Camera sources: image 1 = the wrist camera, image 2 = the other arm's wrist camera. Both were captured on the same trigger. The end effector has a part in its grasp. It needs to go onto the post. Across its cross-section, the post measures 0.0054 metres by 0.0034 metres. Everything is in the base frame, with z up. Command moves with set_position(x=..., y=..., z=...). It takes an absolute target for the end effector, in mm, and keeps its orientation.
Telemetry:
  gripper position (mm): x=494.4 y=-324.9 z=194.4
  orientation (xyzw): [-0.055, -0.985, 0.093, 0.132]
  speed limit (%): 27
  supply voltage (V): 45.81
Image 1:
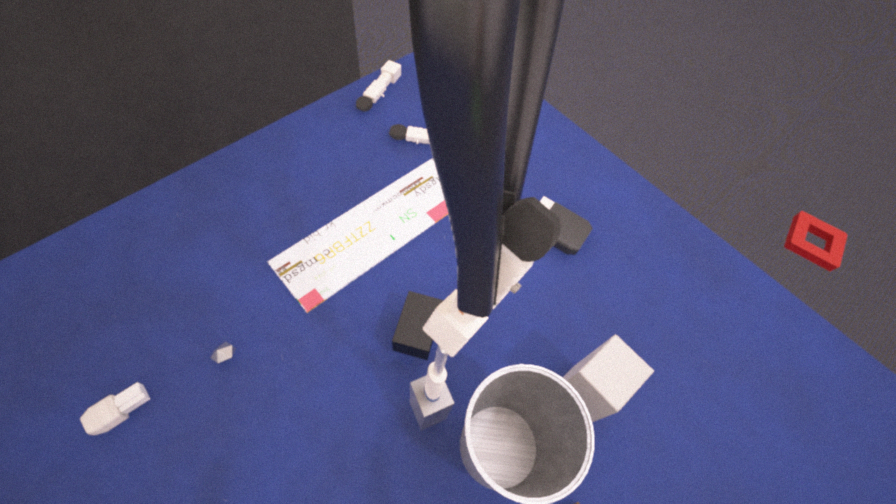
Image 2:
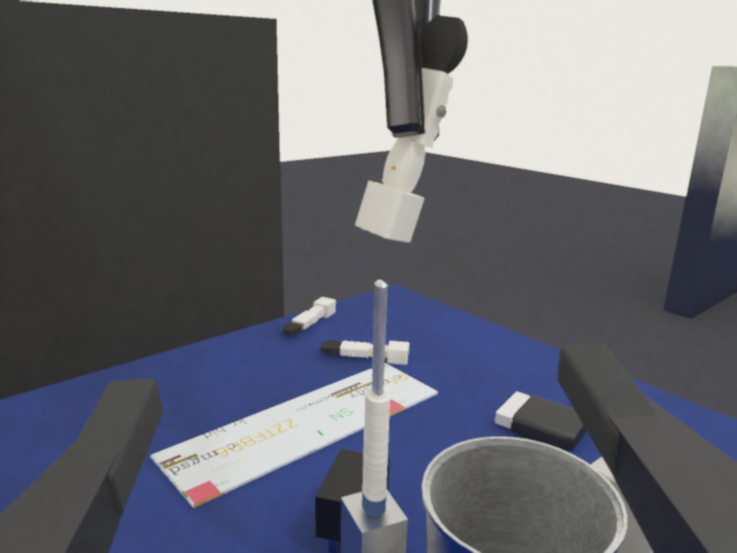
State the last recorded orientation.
[-0.055, -0.985, 0.093, 0.132]

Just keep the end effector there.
set_position(x=494.4, y=-324.9, z=194.4)
